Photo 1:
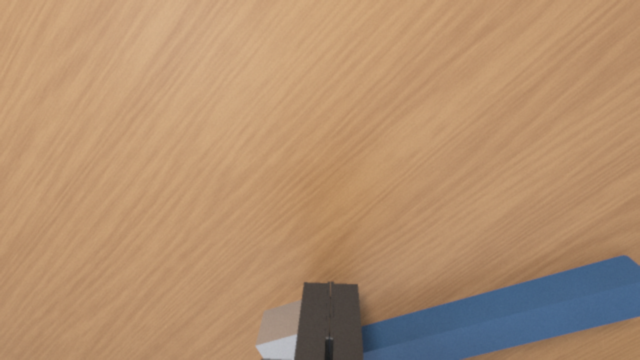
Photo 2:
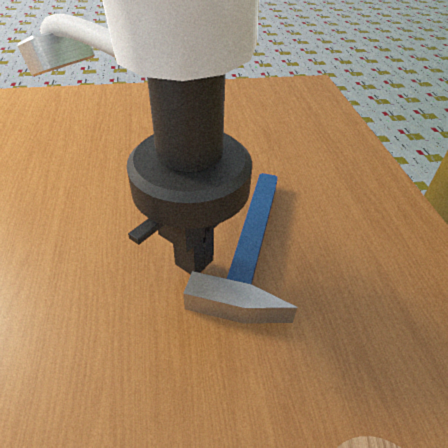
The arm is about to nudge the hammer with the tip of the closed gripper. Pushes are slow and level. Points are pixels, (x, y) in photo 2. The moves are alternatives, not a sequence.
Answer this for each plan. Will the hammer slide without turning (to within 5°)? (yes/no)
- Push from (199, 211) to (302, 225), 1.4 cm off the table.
no
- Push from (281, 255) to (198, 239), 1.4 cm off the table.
no
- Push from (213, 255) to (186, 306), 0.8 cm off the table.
no
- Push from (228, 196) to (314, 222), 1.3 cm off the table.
no
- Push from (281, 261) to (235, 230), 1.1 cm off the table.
no
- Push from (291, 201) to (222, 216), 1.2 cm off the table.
no
